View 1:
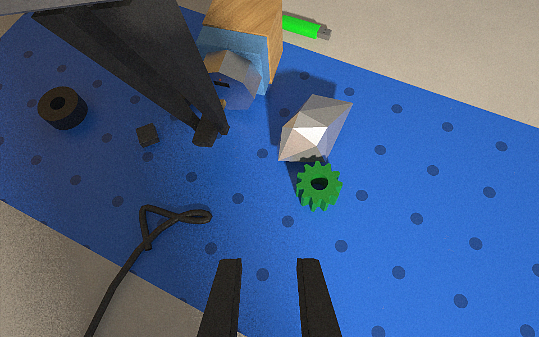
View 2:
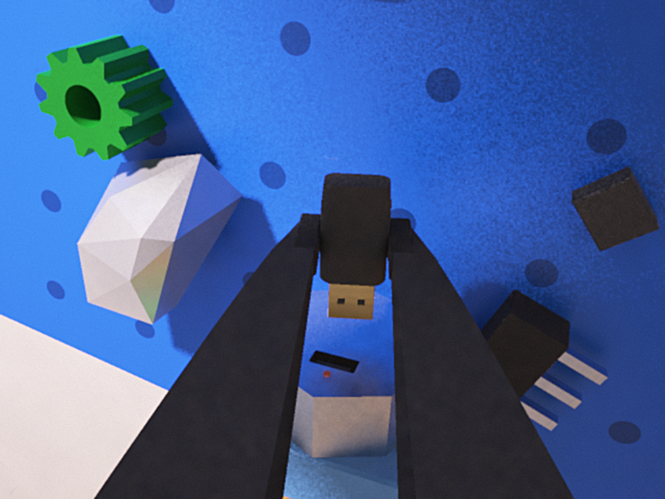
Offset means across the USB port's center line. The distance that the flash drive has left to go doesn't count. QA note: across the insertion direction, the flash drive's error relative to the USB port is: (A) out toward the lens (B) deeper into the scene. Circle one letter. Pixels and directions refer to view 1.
B

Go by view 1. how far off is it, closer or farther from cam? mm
farther, 9.3 mm

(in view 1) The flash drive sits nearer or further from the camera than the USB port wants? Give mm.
Further, 9.3 mm.

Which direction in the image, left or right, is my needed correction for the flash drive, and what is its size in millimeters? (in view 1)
Left, 2.9 mm

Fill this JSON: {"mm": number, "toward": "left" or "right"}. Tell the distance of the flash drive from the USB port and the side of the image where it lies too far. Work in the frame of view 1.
{"mm": 2.9, "toward": "right"}

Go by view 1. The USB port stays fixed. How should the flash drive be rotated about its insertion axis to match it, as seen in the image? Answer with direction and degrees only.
clockwise 17.0 degrees

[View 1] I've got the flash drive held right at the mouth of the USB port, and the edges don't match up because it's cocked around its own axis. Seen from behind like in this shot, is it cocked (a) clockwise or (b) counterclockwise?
b
